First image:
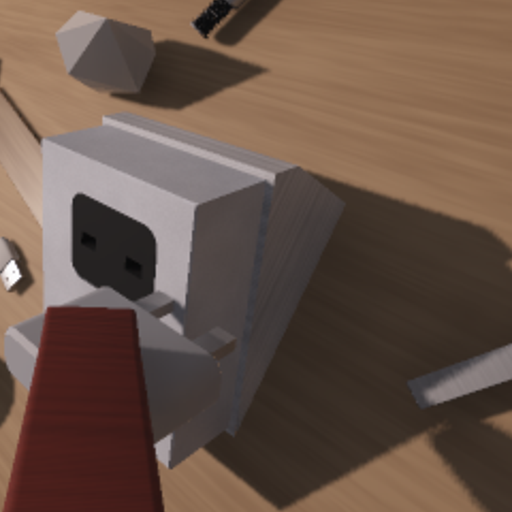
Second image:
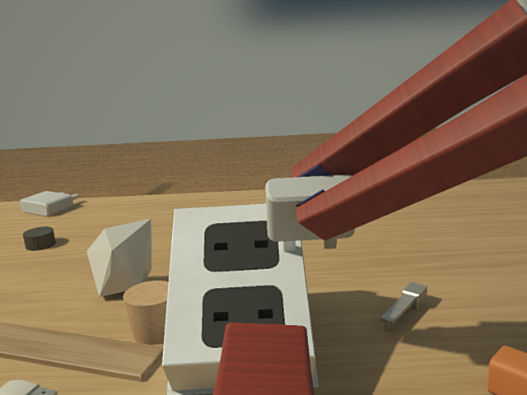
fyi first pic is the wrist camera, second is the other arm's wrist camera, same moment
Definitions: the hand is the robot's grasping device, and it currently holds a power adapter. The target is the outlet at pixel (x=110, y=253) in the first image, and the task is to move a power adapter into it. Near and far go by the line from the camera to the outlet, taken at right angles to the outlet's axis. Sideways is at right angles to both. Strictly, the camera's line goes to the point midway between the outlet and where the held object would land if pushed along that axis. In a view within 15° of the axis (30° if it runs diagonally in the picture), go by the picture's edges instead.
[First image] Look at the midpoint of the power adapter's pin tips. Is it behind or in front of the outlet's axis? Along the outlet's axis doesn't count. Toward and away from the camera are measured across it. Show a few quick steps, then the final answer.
The first image: leading end at (195, 318), outlet at (110, 253)
The second image: leading end at (309, 247), outlet at (241, 245)
Let g be the gap along the axis, d the offset away from the first image's camera, and s the offset downward in the first image
s ≈ 27.7 mm
In the first image it looks -16.0 mm out along the axis: 0.81 g + 0.59 d - 0.05 s = -16.0
In the second image it looks -5.2 mm out along the axis: 0.59 g - 0.5 d - 0.64 s = -5.2
Solving: g = 0.1 mm, d = -24.9 mm
Answer: In front
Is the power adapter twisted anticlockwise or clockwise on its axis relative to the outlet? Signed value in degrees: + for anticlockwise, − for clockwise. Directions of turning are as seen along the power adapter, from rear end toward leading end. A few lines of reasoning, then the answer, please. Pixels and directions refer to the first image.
Across its leading end, its midline runs from (159, 295) to (236, 343)
Matched to the outlet, that would run from (159, 295) to (236, 343)
So it's rolled about 0°
Answer: 0
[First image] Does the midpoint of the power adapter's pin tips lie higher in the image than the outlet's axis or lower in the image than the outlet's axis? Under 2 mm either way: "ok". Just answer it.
Lower
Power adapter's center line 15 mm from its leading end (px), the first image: (158, 338)
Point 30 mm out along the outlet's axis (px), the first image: (33, 283)
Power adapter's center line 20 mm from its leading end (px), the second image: (310, 224)
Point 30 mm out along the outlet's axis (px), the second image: (237, 210)
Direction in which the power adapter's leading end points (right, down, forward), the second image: [0.03, 0.65, 0.76]
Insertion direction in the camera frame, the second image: [0.03, 0.65, 0.76]
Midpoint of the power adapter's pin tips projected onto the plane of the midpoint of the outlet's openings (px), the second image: (309, 247)
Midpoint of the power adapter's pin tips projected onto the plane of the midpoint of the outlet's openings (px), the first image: (196, 317)
